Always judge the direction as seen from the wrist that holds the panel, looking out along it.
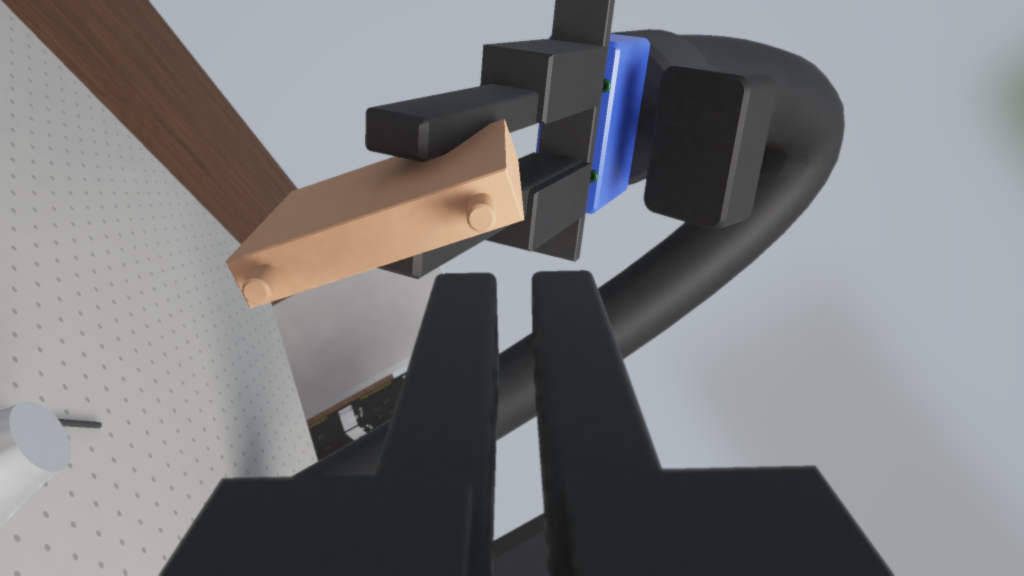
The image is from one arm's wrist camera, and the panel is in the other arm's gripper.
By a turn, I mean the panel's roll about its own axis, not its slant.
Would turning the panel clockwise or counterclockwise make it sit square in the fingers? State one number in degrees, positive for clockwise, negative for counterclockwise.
-24
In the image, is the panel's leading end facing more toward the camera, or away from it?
Toward
